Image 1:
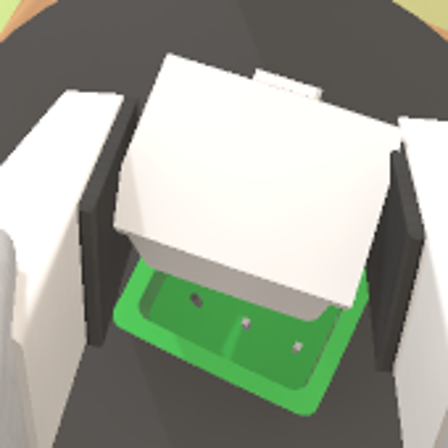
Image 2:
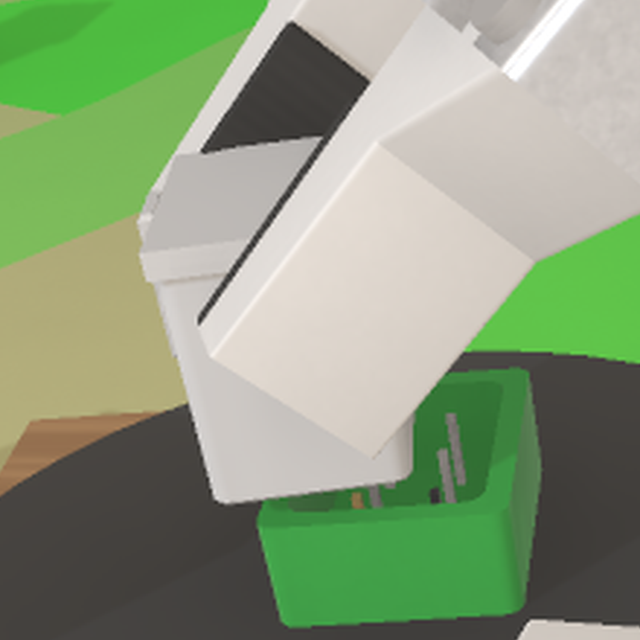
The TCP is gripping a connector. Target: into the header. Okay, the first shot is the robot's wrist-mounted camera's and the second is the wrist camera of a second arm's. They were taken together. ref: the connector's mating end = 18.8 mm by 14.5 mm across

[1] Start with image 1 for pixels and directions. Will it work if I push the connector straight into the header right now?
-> Not yet. Tilt the connector's back end 2 degrees left, pivoting on its leading end. Roll it 7 degrees clockwise, as seen from its back end. Shift the connector 6.0 mm down in the image. Then guide it straight in.

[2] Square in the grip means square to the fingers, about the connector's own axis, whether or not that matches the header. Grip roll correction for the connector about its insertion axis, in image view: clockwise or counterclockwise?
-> counterclockwise
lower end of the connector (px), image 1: [251, 227]
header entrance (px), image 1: [248, 289]
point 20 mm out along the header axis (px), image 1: [242, 252]
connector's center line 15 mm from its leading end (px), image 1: [254, 189]
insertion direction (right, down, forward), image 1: [0.07, 0.30, 0.95]
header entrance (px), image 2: [400, 443]
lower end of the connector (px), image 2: [319, 437]
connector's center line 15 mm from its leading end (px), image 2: [277, 246]
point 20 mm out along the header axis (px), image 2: [352, 192]
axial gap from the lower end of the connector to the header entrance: 2.2 mm
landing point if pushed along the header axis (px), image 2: [325, 463]
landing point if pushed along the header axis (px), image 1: [251, 232]

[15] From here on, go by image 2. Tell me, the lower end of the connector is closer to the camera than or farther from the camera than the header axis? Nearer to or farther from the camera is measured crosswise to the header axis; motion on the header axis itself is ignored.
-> closer
